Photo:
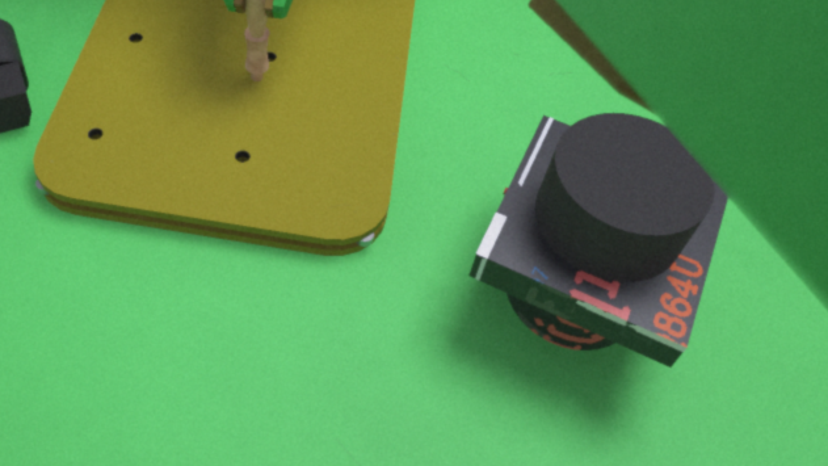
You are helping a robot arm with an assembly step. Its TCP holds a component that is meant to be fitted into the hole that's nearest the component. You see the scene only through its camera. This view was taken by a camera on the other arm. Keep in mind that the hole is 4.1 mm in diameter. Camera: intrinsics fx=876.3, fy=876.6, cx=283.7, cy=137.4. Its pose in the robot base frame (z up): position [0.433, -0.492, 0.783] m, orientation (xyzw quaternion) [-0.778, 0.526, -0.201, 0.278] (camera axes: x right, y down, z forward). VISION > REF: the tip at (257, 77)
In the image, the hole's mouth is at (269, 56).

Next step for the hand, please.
Shift the component 3.7 mm right and 9.0 mm away from the camera. Then push it straight in.

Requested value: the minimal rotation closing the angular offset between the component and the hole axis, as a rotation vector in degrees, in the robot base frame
[-1, 2, 0]

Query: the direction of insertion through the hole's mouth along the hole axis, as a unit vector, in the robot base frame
[0.00, 0.00, -1.00]

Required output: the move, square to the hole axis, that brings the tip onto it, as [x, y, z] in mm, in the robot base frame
[9.8, 0.0, 0.0]

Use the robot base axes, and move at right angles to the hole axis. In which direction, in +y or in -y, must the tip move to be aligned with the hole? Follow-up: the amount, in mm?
0.0 mm

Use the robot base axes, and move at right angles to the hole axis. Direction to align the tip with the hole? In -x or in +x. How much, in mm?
+x, 9.8 mm
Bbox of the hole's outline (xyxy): [262, 52, 276, 61]
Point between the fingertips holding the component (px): (253, 11)
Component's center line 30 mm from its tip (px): (256, 3)

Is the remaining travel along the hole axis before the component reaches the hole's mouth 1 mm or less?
Yes
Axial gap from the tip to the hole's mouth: 0.2 mm
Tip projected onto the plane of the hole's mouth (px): (257, 77)
